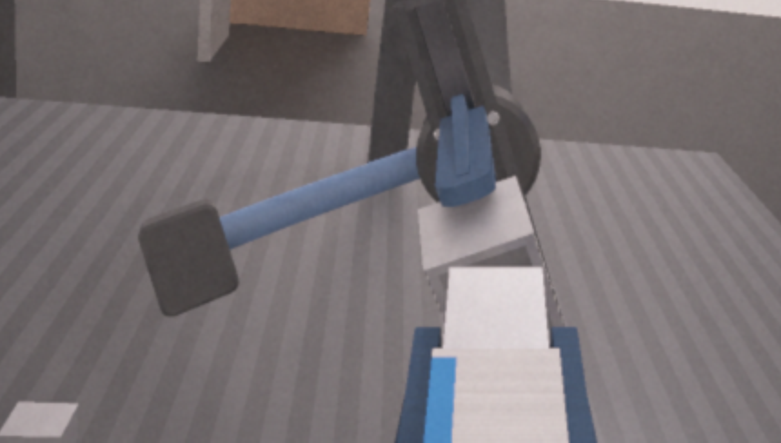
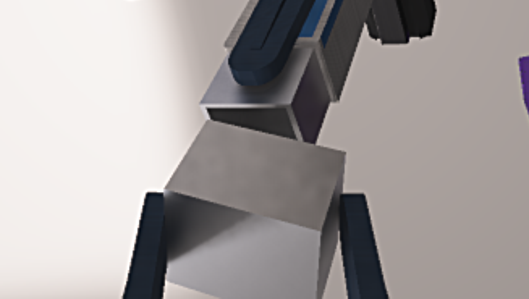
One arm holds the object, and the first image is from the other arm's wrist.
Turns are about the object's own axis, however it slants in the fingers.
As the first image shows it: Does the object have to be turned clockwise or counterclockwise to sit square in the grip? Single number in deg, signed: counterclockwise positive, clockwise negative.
-1.5
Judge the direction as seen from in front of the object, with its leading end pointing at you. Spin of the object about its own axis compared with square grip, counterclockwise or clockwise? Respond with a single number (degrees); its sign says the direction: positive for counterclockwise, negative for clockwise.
+1.5
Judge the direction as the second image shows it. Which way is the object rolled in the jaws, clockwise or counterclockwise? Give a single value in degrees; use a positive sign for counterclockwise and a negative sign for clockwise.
-1.5
